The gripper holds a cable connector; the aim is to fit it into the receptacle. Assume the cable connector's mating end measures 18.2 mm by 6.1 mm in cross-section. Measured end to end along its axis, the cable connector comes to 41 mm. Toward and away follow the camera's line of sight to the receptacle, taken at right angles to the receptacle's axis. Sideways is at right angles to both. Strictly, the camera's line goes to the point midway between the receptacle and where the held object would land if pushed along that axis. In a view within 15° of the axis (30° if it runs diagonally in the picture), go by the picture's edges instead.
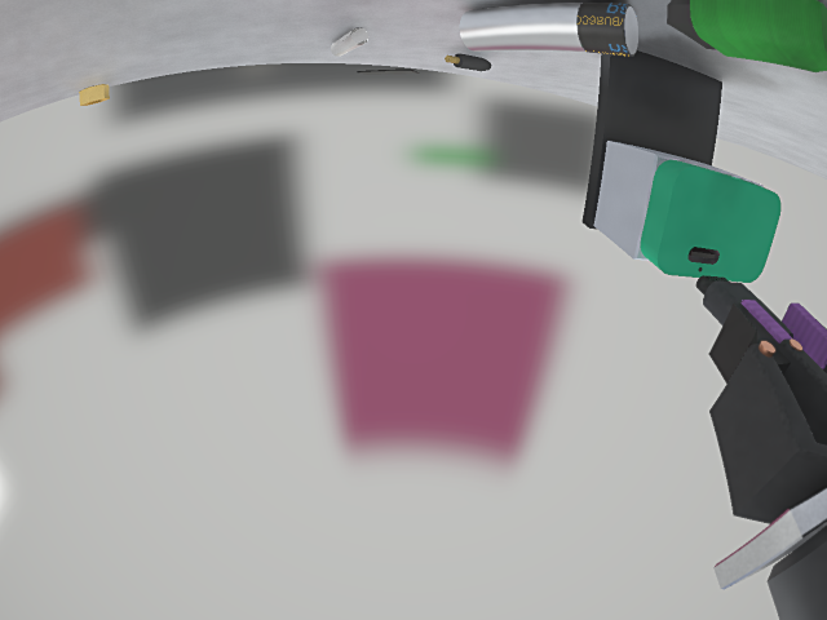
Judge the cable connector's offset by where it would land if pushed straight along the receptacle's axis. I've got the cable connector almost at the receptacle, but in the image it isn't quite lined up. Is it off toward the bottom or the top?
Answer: bottom
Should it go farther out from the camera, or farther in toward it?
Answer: Farther in toward the camera, 3.4 mm.
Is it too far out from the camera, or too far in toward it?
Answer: Too far out from the camera, 3.4 mm.
